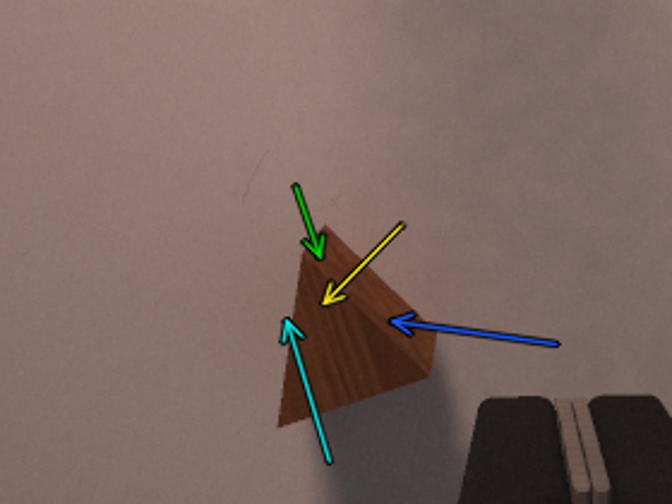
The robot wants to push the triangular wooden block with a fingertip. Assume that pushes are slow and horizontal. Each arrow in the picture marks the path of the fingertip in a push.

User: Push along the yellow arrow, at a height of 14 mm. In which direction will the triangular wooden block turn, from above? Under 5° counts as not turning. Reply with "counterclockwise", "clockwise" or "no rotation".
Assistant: counterclockwise
